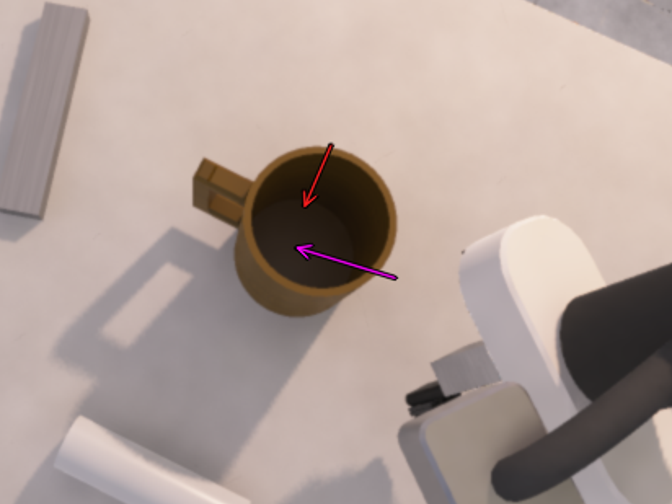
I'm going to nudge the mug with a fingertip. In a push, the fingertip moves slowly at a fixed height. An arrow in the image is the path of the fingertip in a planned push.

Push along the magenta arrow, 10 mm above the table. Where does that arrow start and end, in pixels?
From (395, 278) to (297, 247)

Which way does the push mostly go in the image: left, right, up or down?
left

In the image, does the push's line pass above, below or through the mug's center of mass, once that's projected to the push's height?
Through it

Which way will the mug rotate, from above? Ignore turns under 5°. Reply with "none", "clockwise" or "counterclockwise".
none
